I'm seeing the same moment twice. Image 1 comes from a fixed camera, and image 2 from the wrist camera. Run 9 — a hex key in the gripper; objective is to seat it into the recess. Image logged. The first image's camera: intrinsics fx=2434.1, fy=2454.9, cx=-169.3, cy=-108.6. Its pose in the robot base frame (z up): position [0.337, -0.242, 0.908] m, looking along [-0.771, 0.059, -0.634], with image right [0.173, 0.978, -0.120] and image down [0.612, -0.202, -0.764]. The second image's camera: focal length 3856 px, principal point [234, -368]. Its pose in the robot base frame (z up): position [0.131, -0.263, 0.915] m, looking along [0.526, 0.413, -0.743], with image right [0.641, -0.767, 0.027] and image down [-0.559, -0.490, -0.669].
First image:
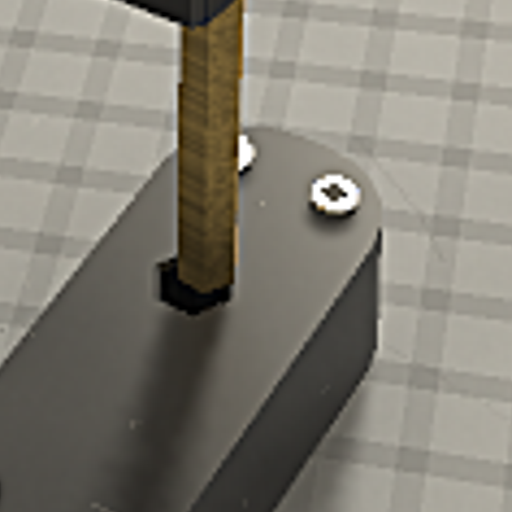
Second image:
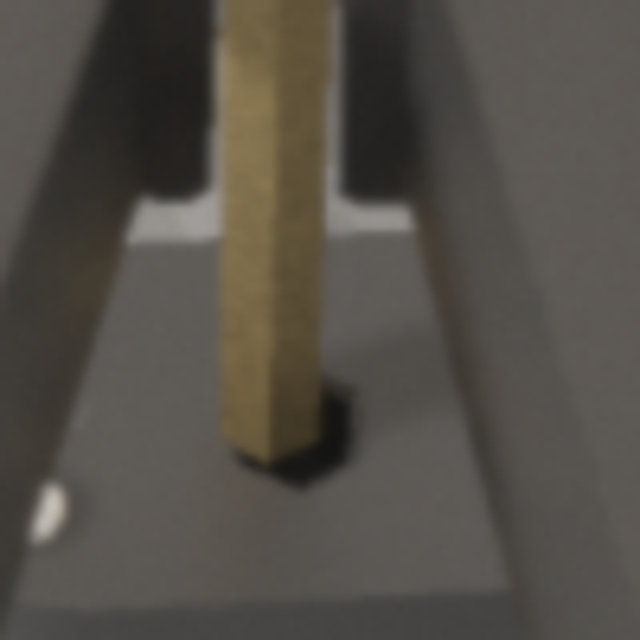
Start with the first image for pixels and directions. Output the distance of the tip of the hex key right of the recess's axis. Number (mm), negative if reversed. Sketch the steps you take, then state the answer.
Tip at [206, 270], recess at [193, 282]
Gap along the axis ≈ 0.2 mm
Pushed straight in, it lands at [206, 272]
Its miss has a component of 13.5 px right
Scale that way ≈ 12.35 px/mm
Offset = 13.5 / 12.35 = 1.1 mm
=> 1.1

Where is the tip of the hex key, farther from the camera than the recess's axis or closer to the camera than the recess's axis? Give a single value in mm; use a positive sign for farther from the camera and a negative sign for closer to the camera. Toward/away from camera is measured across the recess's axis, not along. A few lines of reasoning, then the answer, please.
The first image: tip at [206, 270], recess at [193, 282]
The second image: tip at [269, 417], recess at [299, 426]
Let g be the gap along the axis, d the offset away from the first image's camera, and s the offset to the right in the first image
s ≈ 1.1 mm
In the first image it looks 0.9 mm out along the axis: 0.66 g + 0.76 d = 0.9
In the second image it looks 0.3 mm out along the axis: 0.51 g - 0.55 d + 0.67 s = 0.3
Solving: g = 0.2 mm, d = 1.0 mm
=> 1.0

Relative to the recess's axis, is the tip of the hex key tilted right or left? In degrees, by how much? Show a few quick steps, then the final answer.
Tip at [206, 270]
20 mm back along its center line: [210, 95]
If it were straight, that would be at [200, 95]
The difference has a component of 9.4 px right
At about 13.19 px/mm, that's 9.4 / 13.19 = 0.7 mm
Its tail end leans asin(0.7 / 20) = 2° that way, so its tip points left
=> left, 2°

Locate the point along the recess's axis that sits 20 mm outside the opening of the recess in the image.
[186, 107]

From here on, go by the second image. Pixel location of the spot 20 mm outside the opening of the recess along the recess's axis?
[317, 189]

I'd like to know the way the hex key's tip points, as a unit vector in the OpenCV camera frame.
[-0.01, 0.69, 0.72]

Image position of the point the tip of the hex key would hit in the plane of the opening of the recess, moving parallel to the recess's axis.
[268, 420]

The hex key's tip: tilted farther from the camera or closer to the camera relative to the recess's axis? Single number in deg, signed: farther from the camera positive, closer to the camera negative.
-2

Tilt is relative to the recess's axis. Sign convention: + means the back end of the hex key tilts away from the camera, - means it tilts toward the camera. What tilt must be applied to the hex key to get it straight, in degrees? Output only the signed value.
-2
